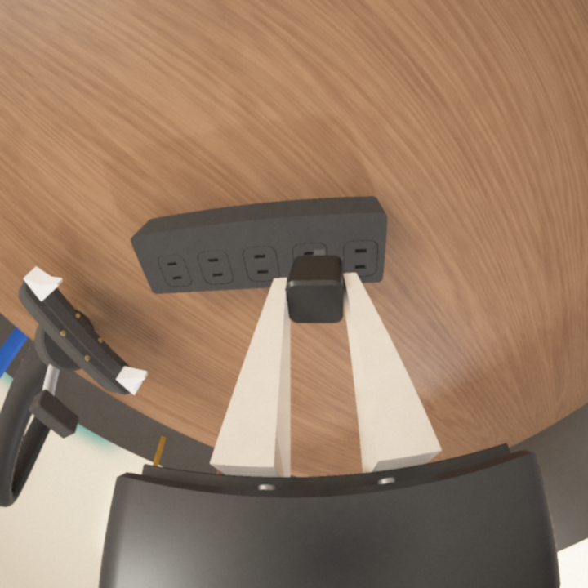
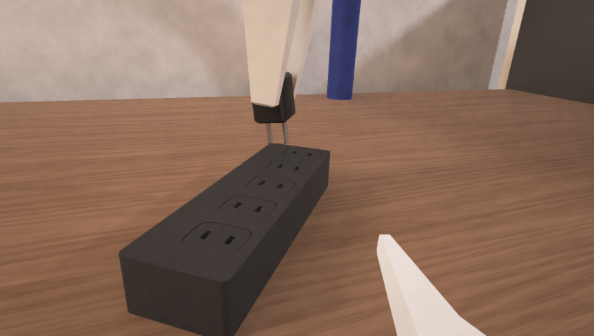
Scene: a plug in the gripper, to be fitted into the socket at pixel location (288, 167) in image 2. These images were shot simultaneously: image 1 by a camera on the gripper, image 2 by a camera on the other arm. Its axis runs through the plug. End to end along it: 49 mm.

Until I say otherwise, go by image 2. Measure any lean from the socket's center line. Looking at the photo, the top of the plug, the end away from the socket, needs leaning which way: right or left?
right
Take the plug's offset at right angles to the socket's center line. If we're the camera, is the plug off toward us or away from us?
away from us
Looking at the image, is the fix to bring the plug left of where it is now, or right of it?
The fix is to bring it right.
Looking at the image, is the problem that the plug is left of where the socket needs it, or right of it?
It's left of it.
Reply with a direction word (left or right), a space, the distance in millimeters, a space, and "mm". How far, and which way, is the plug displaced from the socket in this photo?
left 7.4 mm
